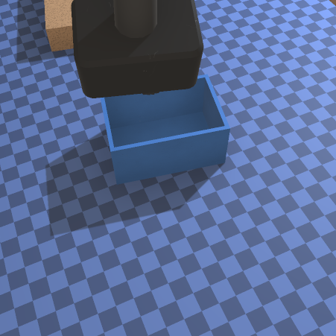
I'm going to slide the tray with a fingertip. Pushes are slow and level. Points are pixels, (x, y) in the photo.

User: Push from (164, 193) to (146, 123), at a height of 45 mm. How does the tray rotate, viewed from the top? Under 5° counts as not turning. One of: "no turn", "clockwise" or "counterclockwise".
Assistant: clockwise
